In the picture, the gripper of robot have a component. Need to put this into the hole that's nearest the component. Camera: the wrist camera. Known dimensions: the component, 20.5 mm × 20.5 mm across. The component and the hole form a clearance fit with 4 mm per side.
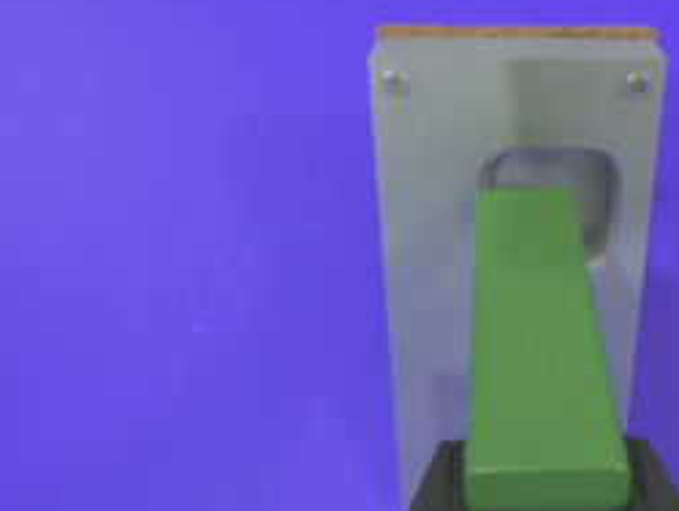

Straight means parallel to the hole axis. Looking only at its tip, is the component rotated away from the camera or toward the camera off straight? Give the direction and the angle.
Toward the camera, 2°
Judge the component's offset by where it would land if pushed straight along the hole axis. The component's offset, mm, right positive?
-5.8 mm
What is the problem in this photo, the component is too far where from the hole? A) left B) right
A
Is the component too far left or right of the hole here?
left
